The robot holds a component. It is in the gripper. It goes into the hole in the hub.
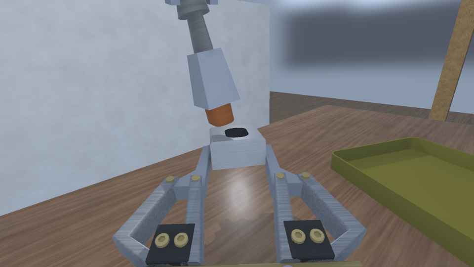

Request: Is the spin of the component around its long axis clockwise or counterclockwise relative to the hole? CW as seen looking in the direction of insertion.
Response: Counterclockwise

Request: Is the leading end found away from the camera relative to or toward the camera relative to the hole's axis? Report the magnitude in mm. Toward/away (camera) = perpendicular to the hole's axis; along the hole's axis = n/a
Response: Can't tell exactly from this view: probably between 0.0 mm and 10.0 mm away. I'd look again from closer, or from another side.

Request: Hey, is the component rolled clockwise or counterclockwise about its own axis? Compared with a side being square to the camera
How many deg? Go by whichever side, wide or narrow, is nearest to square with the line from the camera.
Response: Counterclockwise, 23.6°

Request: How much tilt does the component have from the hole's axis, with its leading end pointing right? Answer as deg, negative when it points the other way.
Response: 9.2

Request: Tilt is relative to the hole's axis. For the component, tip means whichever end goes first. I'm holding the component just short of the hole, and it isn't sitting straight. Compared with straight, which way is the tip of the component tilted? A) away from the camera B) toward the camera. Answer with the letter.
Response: A

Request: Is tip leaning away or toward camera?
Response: away
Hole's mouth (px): (236, 132)
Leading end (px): (221, 121)
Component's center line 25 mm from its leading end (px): (212, 88)
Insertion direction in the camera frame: [0.05, 0.95, 0.32]
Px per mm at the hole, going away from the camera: 0.4
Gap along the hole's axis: 8.2 mm
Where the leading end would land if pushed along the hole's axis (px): (222, 131)
